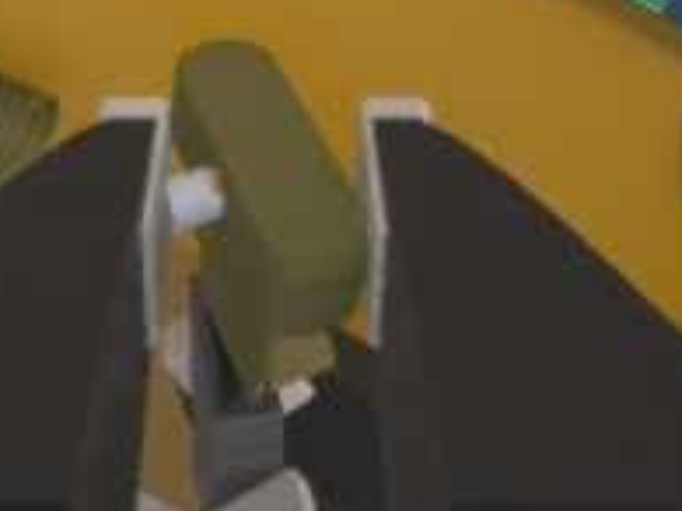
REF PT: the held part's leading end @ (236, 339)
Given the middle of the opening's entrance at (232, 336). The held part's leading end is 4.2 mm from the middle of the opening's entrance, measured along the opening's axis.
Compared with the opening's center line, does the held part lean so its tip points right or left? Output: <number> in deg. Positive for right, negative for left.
-5.4

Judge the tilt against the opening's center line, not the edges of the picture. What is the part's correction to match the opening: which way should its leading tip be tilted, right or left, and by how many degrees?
Right, 5.4 degrees

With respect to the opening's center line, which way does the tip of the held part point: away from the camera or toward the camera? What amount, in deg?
away, 15.9°

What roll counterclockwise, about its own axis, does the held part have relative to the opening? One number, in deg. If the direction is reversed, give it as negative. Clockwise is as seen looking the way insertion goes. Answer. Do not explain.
14.8

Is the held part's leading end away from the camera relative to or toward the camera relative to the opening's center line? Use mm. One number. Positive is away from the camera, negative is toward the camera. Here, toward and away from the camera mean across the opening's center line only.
-5.2

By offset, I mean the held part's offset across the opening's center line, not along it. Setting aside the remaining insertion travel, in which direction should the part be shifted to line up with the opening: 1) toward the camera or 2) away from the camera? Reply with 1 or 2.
2

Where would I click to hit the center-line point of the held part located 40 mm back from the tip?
(263, 170)

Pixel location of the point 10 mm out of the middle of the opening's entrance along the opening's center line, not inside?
(231, 285)

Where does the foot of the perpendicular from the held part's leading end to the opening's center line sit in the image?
(232, 315)

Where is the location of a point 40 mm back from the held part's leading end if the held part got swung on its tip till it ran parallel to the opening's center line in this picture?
(235, 116)

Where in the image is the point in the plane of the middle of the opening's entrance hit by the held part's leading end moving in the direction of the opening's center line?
(236, 360)
